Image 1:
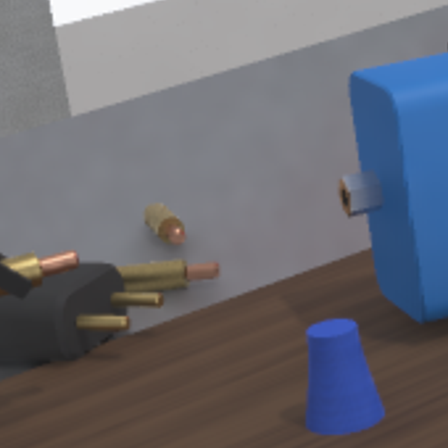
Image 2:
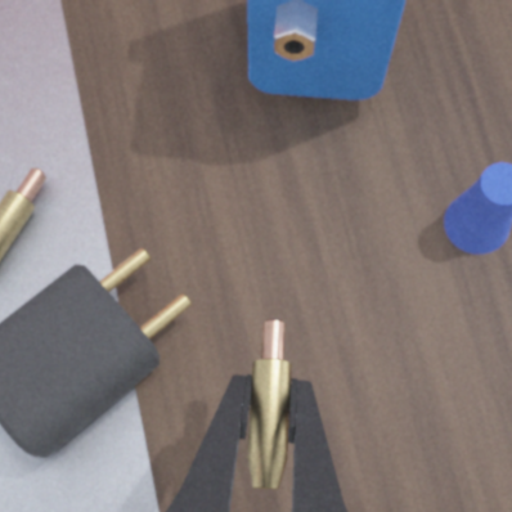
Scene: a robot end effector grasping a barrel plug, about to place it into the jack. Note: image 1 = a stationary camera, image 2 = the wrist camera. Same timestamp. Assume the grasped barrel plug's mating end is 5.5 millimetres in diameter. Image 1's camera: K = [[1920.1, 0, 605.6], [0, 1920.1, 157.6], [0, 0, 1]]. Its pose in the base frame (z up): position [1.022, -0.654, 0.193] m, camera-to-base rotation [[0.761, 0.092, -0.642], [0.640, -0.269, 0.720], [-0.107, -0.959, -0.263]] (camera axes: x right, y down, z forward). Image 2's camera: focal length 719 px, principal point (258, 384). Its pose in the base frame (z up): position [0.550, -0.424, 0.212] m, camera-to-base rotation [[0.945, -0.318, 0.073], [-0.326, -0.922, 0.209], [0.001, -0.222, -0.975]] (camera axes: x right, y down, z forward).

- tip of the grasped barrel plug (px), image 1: (77, 258)
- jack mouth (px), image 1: (344, 197)
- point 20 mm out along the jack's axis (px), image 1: (279, 212)
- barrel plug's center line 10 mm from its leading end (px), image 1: (41, 267)
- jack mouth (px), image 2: (294, 47)
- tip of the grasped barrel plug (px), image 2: (274, 320)
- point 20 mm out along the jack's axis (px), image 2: (288, 112)
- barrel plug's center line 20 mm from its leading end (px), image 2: (270, 400)
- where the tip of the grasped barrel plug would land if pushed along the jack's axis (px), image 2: (297, 46)
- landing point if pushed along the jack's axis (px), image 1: (345, 197)
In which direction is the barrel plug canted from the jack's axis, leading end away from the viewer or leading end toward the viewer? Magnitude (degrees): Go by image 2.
2 degrees toward
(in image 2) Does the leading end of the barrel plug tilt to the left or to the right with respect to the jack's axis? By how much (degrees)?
2 degrees left
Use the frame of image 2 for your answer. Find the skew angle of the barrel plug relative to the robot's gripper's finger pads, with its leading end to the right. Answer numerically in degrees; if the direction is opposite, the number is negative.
-2
